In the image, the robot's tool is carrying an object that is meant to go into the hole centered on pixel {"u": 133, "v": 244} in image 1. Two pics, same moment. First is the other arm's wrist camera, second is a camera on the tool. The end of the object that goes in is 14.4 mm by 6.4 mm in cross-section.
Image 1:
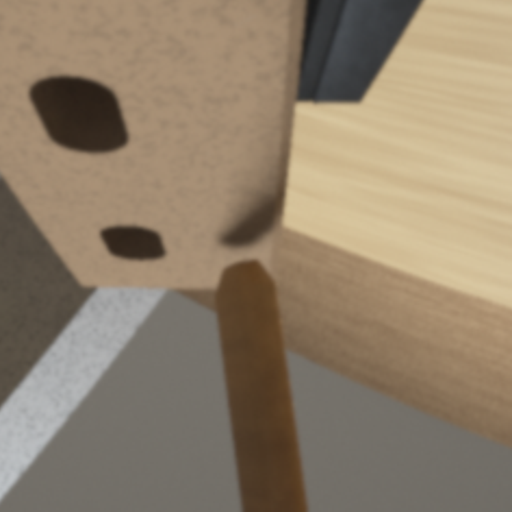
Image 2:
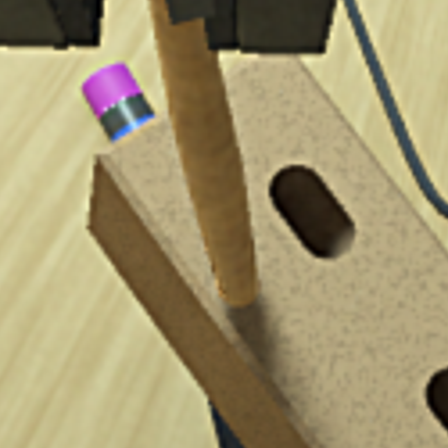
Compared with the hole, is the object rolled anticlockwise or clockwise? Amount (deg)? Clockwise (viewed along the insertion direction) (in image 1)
22° clockwise
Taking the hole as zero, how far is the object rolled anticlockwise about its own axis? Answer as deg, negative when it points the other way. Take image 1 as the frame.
-22
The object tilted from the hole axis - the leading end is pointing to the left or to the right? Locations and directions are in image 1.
Left
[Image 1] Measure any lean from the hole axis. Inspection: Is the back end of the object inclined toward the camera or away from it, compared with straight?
The back end is inclined 8° away from the camera.
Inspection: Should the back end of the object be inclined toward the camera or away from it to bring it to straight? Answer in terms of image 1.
The back end should be inclined 8° toward the camera.
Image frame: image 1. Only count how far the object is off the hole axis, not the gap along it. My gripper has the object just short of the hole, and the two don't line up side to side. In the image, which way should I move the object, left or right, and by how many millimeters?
Left, 16.7 mm
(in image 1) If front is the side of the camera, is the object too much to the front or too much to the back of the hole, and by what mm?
Too much to the front, 1.6 mm.
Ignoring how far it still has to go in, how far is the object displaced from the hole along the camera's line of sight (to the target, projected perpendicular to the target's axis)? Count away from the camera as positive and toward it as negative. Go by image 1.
-1.6 mm
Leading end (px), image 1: (240, 265)
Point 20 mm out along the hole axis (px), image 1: (127, 367)
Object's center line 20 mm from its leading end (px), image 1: (257, 391)
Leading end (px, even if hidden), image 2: (233, 267)
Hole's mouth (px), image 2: (312, 211)
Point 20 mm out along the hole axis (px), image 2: (339, 183)
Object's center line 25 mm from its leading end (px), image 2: (224, 226)
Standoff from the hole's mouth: 3.6 mm
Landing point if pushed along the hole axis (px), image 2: (230, 271)
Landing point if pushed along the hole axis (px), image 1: (240, 243)
